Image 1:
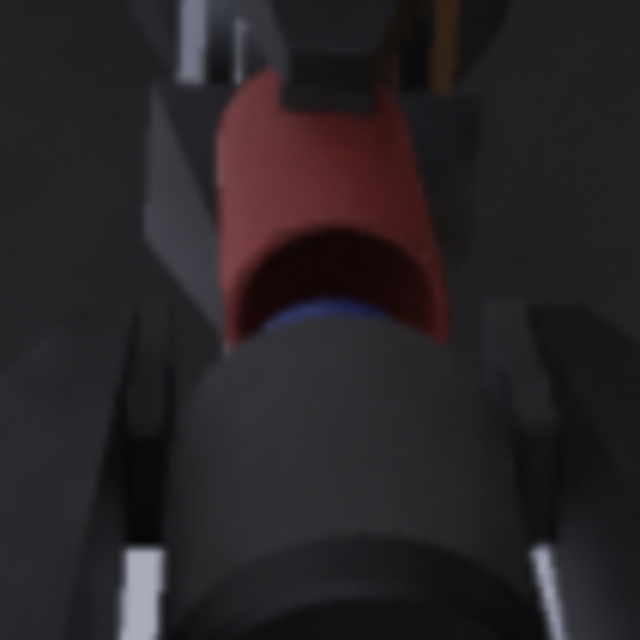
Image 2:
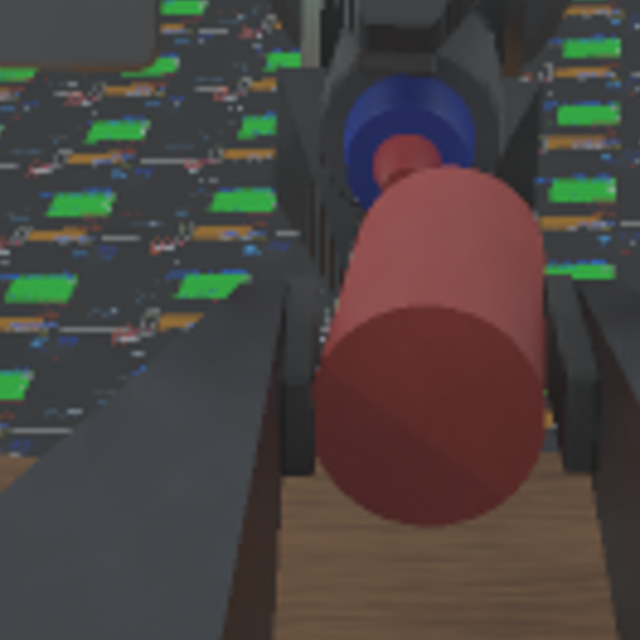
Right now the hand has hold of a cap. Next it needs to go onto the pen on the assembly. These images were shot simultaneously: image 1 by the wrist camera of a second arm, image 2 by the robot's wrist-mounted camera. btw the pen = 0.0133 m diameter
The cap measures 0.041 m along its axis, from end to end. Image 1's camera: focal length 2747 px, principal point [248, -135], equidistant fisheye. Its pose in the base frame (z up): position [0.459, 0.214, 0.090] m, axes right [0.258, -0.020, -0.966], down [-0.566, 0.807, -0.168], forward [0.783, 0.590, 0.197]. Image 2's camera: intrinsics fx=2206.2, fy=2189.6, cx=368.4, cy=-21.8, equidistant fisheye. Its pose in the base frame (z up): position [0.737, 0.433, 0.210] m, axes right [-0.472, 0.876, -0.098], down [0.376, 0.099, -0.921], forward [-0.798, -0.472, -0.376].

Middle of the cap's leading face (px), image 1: [337, 321]
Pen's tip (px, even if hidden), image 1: [328, 347]
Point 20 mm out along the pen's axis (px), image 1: [320, 253]
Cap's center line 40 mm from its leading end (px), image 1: [313, 152]
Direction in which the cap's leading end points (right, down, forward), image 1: [0.02, 0.20, -0.98]
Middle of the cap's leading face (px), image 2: [450, 256]
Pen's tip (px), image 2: [405, 188]
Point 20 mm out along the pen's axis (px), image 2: [399, 249]
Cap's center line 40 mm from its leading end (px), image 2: [428, 412]
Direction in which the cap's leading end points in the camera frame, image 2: [0.07, -0.14, 0.99]
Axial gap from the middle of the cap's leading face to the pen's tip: 17.5 mm
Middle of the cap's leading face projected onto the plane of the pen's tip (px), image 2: [451, 203]
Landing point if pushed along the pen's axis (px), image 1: [346, 410]
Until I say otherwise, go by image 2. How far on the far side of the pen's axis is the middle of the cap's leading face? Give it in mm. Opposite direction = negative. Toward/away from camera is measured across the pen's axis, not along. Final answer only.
1.2
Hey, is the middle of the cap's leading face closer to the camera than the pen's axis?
No
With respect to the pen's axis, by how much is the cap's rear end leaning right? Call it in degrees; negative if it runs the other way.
-2
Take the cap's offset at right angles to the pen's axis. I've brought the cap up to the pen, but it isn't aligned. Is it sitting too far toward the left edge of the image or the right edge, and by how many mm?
The right edge, 4.4 mm
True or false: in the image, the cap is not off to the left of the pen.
True
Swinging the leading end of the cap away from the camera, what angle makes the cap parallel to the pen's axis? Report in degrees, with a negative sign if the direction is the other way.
-1
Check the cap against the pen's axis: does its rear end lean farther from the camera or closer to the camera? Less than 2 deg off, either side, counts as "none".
none
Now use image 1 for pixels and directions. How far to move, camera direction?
4.5 mm toward the camera.
